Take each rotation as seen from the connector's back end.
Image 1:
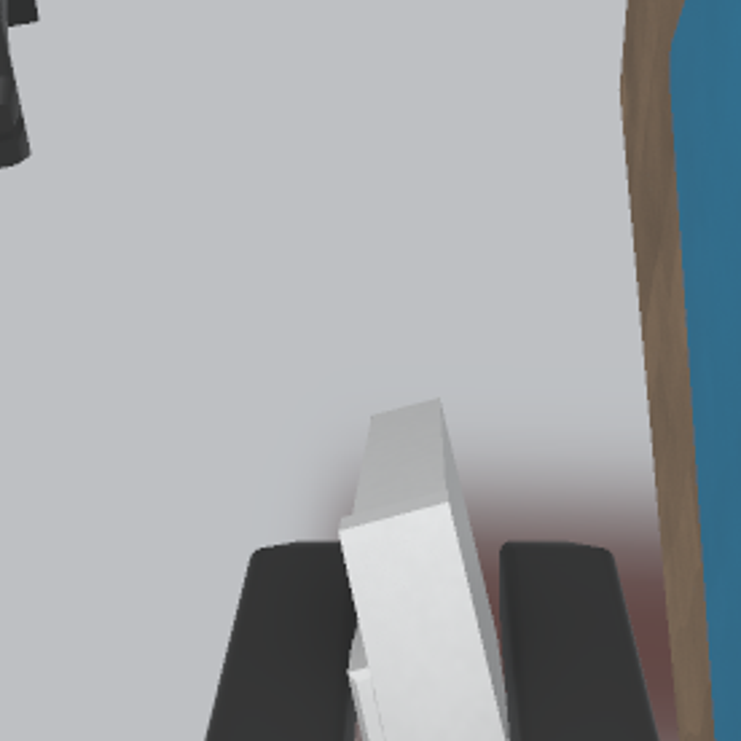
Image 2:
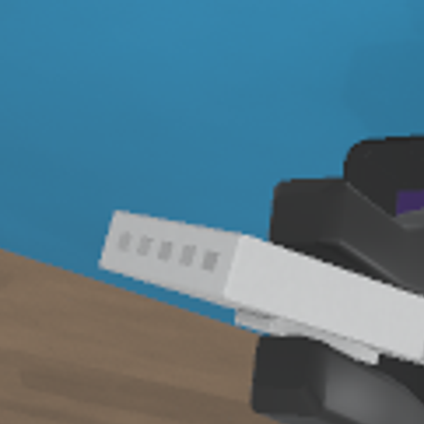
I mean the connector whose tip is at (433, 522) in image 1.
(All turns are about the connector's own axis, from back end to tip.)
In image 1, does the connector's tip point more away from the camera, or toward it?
Away
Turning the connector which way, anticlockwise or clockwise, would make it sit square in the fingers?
Clockwise
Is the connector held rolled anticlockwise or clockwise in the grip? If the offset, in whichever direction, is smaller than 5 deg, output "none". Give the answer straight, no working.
Anticlockwise
